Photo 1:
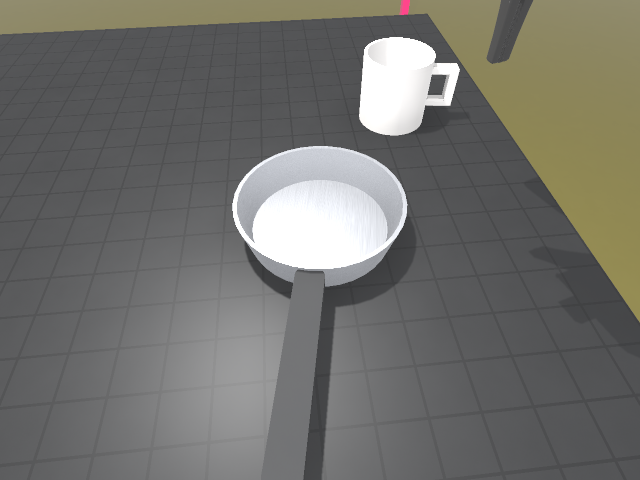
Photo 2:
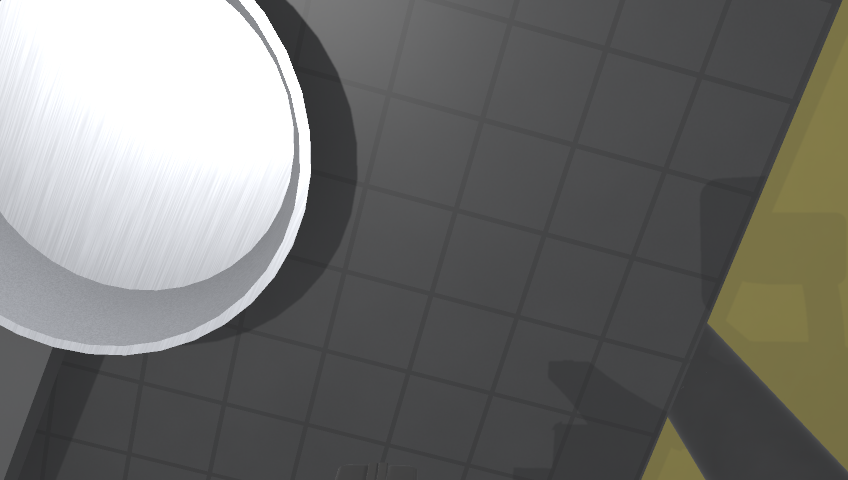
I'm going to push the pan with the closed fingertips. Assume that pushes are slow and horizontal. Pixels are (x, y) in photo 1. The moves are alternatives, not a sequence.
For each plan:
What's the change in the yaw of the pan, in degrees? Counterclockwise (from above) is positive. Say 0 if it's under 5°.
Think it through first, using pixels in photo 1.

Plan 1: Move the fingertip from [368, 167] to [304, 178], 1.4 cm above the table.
Center of mass: [318, 228]
Looking along the push, its line passes 6.4 cm right of the center of mass.
Pushing on the right turns it counterclockwise.
Answer: 30

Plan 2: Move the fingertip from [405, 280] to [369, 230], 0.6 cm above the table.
Center of mass: [318, 228]
Looking along the push, its line passes 4.2 cm right of the center of mass.
Pushing on the right turns it counterclockwise.
Answer: 21
